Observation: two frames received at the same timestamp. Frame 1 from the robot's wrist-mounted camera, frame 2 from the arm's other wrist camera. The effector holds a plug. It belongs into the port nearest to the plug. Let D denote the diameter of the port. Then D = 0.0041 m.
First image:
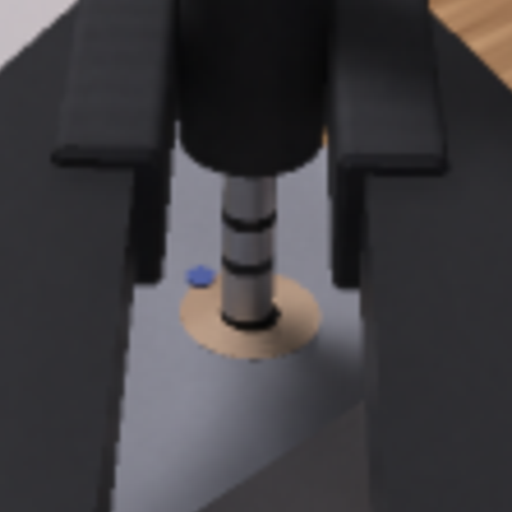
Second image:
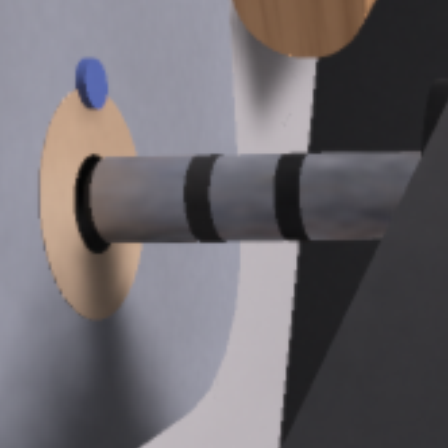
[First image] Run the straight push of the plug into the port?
Yes. It's lined up and straight, so slide it straight in.
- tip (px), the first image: [246, 311]
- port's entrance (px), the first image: [250, 313]
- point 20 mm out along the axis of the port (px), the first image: [265, 54]
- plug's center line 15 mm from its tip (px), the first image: [251, 122]
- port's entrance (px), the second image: [95, 204]
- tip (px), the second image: [98, 200]
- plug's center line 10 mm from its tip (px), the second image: [344, 196]
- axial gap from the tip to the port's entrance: 0 mm
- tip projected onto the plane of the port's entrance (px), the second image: [93, 200]
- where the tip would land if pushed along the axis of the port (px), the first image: [246, 313]
